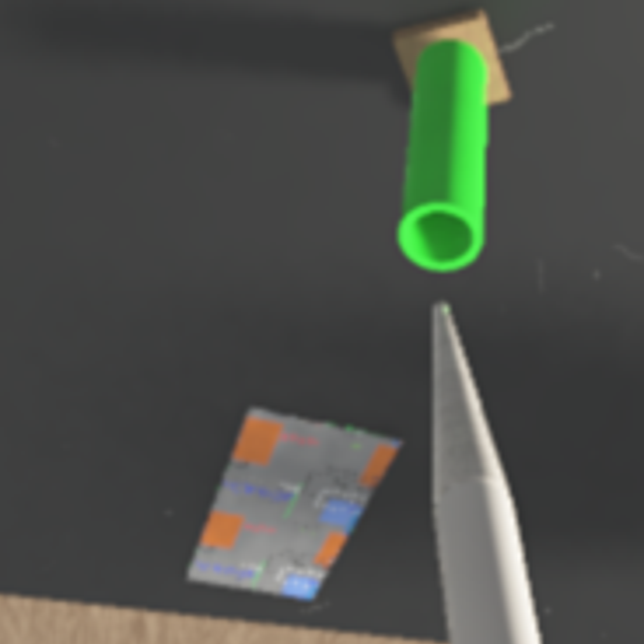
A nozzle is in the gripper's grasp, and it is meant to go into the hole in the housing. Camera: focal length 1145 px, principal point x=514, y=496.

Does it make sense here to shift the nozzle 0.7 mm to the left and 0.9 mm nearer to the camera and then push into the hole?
No. Tilt the nozzle's back end 7.1° to the left and 8.9° further from the camera, pivoting on its leading end. Then make that move, and guide it straight in.
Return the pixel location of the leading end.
x=440, y=307
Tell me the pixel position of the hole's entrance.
x=440, y=237
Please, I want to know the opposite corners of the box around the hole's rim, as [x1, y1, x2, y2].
[407, 210, 474, 263]
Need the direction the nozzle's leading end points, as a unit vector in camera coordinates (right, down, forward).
[-0.14, -0.69, 0.71]
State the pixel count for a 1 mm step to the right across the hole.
5.6
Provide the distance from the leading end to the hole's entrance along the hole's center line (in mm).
17.2 mm
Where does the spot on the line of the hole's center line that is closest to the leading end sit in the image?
x=436, y=303
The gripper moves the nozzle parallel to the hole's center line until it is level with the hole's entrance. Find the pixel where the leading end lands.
x=444, y=241
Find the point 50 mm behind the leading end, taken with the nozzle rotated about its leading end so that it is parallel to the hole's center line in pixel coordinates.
x=426, y=547
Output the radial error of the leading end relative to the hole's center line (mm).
1.1 mm
